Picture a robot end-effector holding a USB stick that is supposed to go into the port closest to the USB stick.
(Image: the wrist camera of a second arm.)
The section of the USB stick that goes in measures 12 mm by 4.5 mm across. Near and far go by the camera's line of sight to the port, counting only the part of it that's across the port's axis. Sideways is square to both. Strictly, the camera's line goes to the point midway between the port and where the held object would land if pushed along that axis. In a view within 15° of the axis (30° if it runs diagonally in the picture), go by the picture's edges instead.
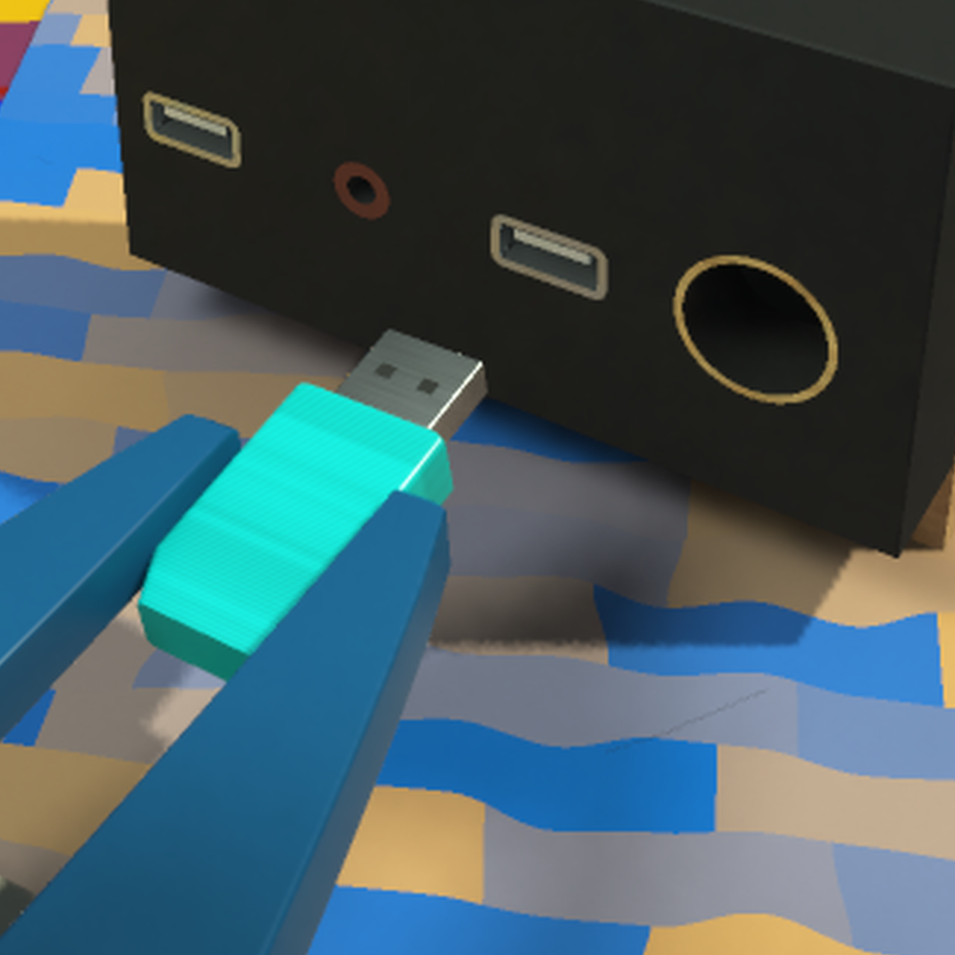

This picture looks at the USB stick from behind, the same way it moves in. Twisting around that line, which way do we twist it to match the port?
Clockwise.

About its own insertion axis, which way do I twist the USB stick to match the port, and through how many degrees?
Clockwise, through 4 degrees.

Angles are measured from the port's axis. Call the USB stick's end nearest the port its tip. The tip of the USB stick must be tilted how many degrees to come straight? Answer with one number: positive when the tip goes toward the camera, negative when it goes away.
-7°

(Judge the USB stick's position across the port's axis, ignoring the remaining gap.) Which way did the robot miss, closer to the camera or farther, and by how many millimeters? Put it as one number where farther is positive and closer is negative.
-3.1 mm
